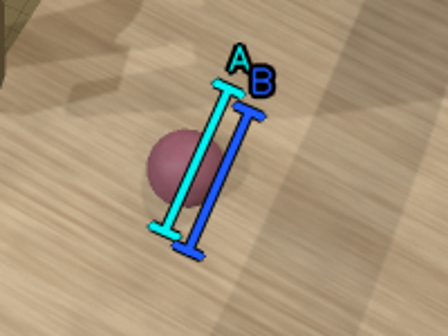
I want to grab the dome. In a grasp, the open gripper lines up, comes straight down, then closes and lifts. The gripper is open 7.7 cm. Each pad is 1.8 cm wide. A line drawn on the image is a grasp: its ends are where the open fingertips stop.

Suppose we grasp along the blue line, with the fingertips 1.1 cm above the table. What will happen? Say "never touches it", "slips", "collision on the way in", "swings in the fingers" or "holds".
slips
